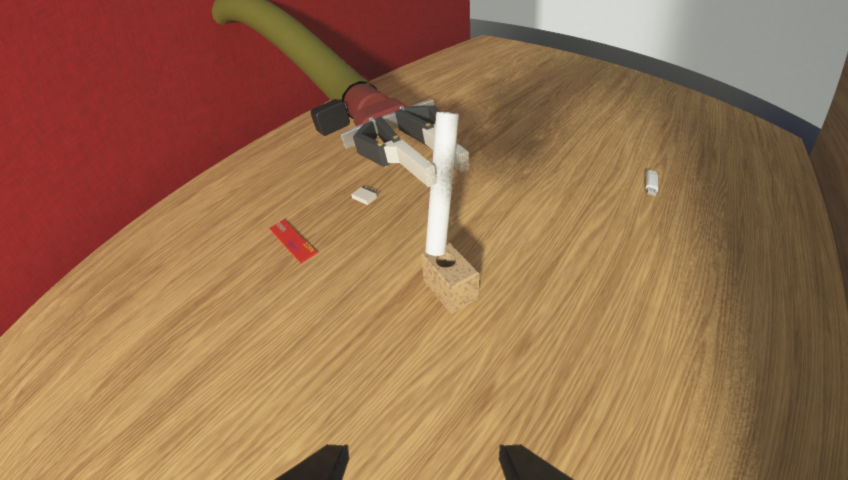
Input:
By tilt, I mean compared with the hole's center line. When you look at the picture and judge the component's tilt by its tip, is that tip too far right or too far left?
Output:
The tip is too far left.
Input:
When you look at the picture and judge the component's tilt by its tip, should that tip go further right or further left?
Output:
The tip should go further right.
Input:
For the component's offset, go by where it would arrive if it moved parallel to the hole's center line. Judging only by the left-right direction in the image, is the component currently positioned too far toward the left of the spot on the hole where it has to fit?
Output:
Yes
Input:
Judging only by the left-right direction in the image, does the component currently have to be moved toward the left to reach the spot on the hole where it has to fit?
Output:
No
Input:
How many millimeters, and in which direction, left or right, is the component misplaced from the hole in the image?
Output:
8.6 mm, left
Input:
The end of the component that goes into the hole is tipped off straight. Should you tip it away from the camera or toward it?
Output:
away
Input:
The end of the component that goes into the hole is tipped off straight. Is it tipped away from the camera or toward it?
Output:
toward
